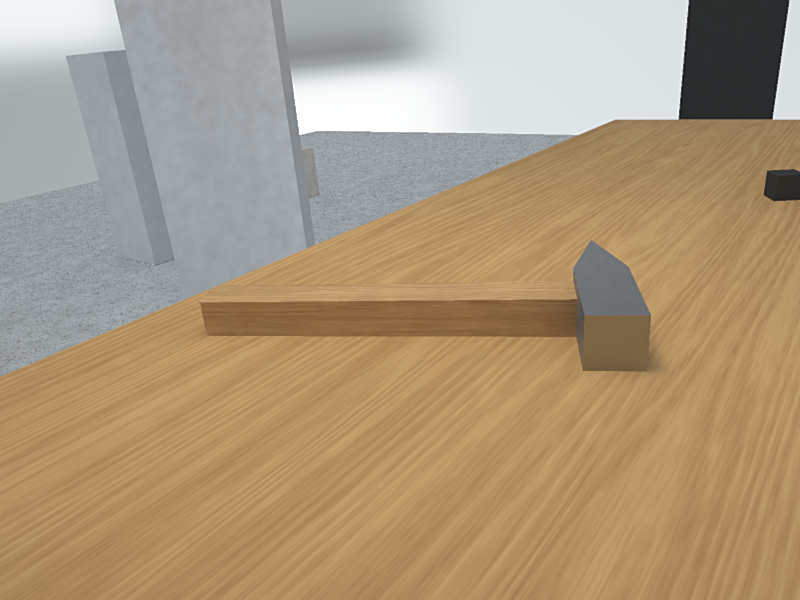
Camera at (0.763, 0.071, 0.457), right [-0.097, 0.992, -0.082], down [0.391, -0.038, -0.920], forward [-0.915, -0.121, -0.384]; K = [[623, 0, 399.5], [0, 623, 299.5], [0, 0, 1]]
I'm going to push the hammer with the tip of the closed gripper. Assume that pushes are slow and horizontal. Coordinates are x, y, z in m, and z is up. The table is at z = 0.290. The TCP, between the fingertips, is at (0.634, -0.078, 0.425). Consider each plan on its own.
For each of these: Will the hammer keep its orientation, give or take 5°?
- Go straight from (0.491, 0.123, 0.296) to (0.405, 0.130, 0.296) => Yes
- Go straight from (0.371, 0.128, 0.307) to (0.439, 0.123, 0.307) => No
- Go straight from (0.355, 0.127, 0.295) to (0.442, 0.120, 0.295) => No
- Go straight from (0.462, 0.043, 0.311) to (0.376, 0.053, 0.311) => No
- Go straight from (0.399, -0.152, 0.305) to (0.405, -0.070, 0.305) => Yes
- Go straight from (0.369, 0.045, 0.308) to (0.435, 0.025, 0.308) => No
